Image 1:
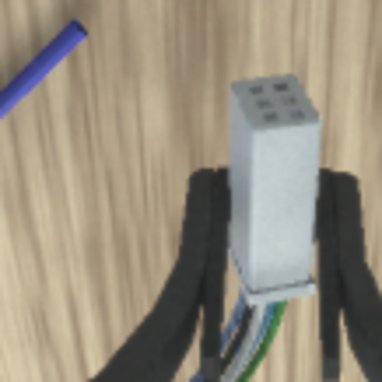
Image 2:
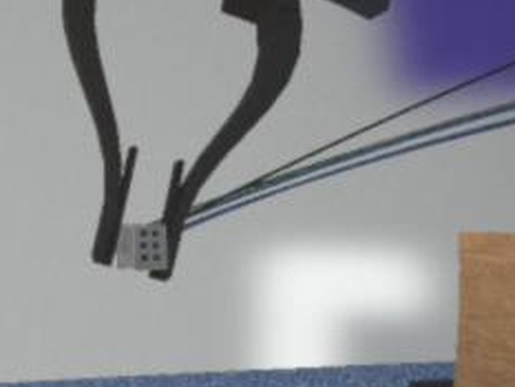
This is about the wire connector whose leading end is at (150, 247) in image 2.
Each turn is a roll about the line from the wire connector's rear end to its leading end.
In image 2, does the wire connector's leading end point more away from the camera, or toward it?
toward
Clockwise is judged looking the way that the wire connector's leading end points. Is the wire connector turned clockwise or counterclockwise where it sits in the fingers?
clockwise
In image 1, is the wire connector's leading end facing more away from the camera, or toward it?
toward
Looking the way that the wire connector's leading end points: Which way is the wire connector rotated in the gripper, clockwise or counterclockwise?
clockwise
